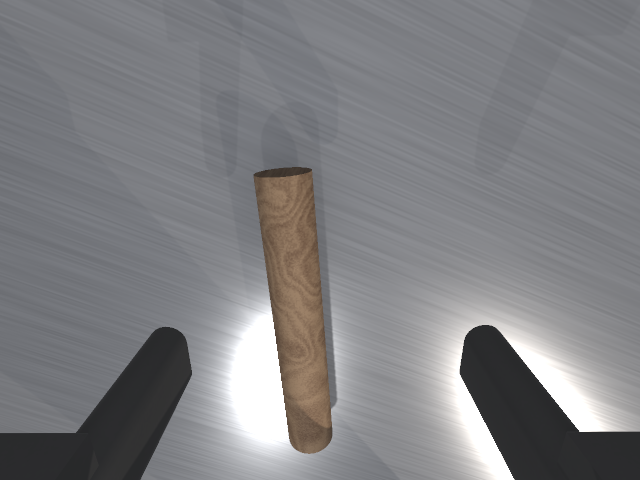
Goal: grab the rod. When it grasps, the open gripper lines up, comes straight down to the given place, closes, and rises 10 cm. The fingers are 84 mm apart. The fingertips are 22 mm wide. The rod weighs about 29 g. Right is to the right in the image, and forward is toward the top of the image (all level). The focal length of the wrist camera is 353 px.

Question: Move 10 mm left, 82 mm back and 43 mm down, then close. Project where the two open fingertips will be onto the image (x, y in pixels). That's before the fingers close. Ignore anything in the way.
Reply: (222, 432) and (387, 432)

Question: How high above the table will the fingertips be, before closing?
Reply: 9 mm

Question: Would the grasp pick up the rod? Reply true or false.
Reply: true
